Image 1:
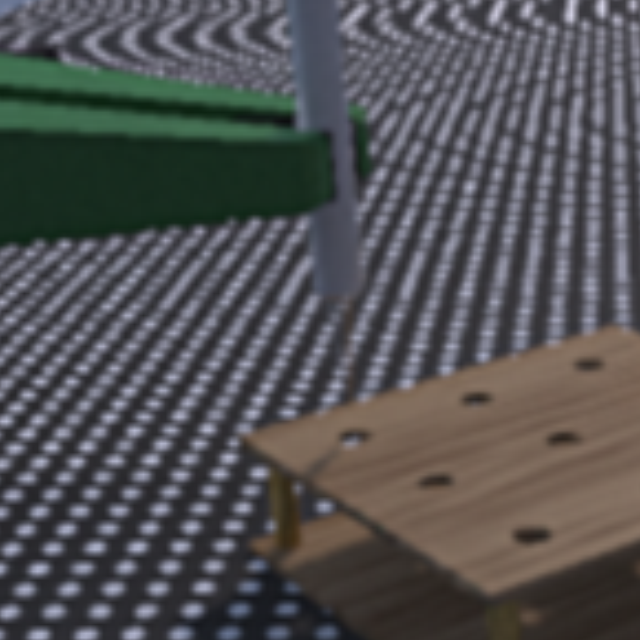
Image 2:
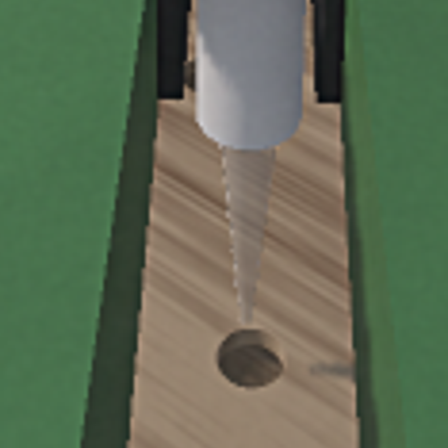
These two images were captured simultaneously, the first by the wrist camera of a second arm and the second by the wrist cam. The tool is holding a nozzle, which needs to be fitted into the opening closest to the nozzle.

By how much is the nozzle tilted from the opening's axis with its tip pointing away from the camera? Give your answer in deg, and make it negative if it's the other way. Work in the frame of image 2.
0

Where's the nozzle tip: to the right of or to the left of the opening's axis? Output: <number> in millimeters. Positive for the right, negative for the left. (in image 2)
-0.5

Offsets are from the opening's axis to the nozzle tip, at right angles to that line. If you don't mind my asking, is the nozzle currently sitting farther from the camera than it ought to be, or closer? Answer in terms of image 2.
closer
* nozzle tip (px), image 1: [350, 408]
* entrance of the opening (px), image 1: [355, 436]
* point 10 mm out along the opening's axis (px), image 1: [350, 384]
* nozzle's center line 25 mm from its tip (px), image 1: [337, 274]
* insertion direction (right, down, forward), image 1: [0.08, 0.95, 0.30]
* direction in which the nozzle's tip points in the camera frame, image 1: [0.08, 0.95, 0.30]
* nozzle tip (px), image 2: [245, 319]
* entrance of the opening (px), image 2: [250, 357]
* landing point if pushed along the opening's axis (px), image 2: [245, 364]
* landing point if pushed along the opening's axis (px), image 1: [352, 435]
